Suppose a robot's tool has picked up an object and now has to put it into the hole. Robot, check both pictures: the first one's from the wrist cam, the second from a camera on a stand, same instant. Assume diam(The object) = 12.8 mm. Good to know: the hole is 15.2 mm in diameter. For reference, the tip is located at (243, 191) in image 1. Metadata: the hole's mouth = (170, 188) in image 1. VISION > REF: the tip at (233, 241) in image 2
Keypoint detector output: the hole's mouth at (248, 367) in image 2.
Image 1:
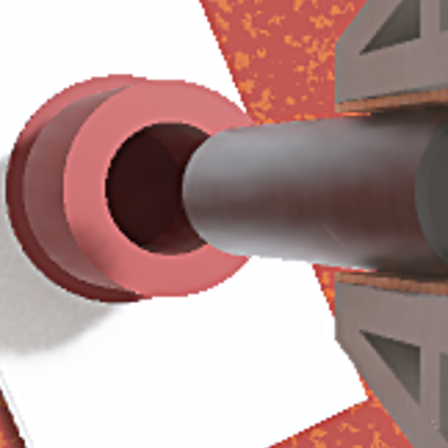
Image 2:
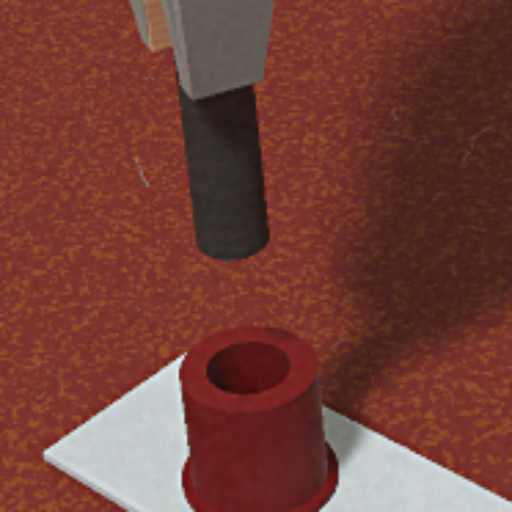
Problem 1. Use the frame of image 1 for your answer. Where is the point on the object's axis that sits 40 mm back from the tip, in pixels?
(397, 192)
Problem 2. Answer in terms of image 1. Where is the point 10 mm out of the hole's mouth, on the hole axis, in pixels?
(195, 188)
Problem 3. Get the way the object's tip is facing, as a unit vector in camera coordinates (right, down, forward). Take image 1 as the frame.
[-0.21, 0.00, 0.98]
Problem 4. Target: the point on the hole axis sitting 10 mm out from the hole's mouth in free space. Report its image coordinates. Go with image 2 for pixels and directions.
(243, 321)
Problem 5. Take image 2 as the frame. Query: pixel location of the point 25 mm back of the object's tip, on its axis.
(219, 116)
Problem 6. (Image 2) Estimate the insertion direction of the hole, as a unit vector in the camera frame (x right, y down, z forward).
[0.11, 0.89, 0.44]
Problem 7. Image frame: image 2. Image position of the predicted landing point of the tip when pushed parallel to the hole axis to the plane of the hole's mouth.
(247, 366)
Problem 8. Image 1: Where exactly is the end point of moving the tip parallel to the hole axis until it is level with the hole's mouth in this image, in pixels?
(171, 191)
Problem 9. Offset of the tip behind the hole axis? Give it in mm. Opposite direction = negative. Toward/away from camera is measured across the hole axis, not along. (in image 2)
0
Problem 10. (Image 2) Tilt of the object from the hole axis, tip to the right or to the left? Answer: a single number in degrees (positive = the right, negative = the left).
0.1
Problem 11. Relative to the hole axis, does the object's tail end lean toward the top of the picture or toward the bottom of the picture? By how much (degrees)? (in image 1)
Down, 0.2 deg
